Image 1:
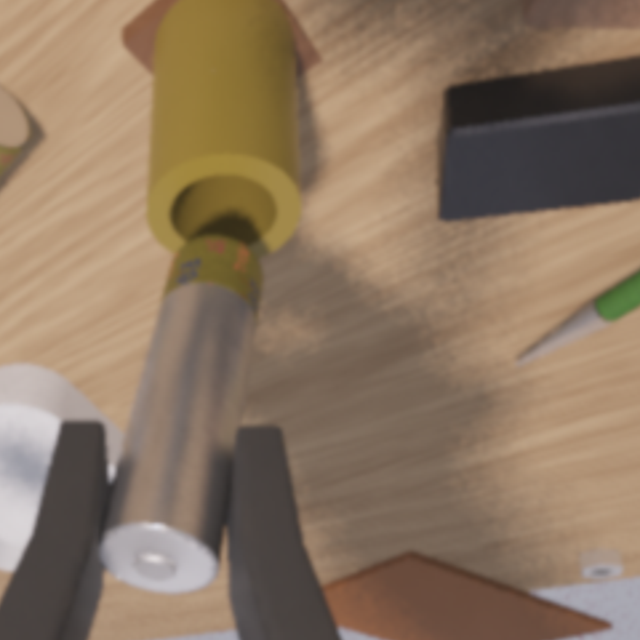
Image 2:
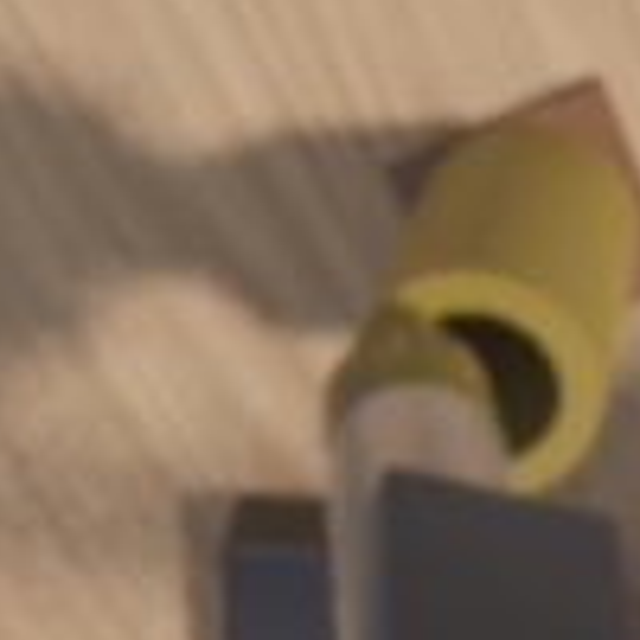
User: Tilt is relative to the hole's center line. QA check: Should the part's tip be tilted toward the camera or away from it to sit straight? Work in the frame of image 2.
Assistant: The tip should be tilted 8.7° toward the camera.
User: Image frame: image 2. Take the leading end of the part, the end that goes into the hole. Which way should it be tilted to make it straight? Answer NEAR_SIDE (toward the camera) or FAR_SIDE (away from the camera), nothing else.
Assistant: NEAR_SIDE
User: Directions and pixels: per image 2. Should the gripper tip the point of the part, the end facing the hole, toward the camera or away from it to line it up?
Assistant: Toward the camera
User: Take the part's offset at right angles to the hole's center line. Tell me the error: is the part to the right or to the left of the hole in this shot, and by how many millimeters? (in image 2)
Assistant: To the left, 6.6 millimeters
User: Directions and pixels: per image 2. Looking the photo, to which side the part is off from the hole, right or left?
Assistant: Left
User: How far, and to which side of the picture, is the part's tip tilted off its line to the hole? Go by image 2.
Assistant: 14.0° to the left
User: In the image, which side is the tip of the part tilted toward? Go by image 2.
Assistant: Left
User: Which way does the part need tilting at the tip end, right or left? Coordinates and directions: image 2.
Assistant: Right
